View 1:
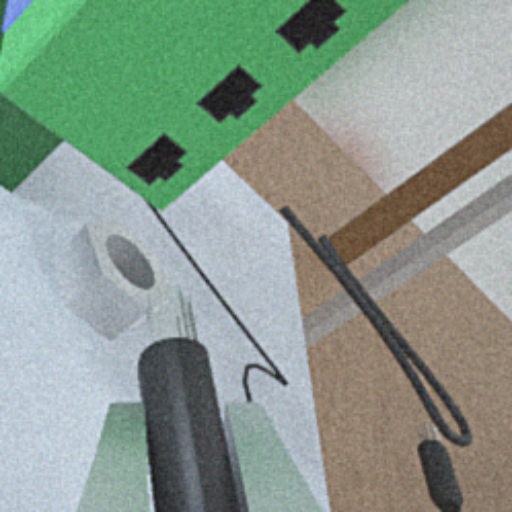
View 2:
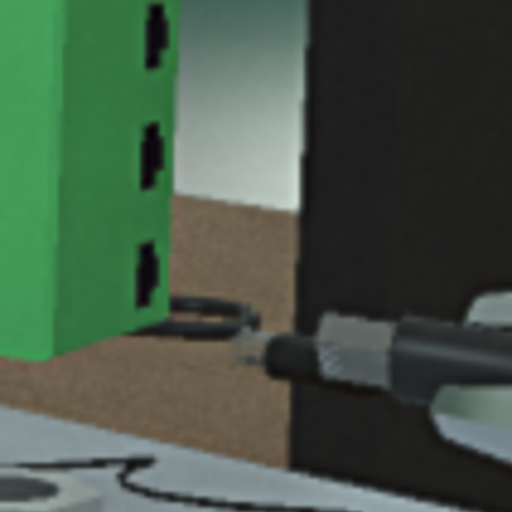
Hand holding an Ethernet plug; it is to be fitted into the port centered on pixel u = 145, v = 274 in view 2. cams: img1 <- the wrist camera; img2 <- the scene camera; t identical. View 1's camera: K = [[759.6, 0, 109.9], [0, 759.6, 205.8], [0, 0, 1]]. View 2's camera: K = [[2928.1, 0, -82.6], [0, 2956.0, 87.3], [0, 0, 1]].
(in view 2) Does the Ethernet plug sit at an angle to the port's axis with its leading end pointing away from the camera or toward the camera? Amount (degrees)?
6° toward
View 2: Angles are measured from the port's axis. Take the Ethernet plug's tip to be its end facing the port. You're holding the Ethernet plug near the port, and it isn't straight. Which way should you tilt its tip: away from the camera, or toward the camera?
away
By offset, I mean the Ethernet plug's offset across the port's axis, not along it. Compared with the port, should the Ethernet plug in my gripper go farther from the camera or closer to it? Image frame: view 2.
It should go closer to the camera.
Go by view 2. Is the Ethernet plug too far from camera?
Yes
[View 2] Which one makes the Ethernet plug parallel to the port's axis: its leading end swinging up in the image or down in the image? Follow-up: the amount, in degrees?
2° down
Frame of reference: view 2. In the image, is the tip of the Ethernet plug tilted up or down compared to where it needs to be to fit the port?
up
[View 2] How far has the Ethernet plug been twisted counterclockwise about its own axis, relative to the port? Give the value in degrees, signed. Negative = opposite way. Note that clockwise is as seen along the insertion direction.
42
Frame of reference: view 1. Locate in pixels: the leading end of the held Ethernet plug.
(162, 303)
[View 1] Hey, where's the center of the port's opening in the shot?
(156, 159)
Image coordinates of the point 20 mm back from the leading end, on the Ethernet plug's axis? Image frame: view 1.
(175, 383)
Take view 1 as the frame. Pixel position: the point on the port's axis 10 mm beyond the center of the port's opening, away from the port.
(160, 183)
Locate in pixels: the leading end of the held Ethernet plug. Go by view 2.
(323, 344)
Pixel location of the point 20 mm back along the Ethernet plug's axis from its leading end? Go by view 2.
(423, 361)
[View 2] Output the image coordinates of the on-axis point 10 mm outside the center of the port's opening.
(191, 280)
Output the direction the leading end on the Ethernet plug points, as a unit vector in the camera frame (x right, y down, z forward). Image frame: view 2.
[-0.91, -0.12, 0.40]
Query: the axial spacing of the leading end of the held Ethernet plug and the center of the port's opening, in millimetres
34.9
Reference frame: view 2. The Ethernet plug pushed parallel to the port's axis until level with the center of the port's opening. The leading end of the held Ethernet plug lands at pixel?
(161, 323)
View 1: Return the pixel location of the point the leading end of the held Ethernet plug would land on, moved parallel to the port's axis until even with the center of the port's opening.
(150, 206)
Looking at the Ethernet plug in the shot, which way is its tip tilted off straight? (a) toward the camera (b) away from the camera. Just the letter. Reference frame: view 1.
a
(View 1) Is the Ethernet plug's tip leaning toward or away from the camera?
It's leaning toward the camera.
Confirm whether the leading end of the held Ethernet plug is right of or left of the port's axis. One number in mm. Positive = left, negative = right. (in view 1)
3.0
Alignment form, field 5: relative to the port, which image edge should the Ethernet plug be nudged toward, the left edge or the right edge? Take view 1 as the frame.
Right edge
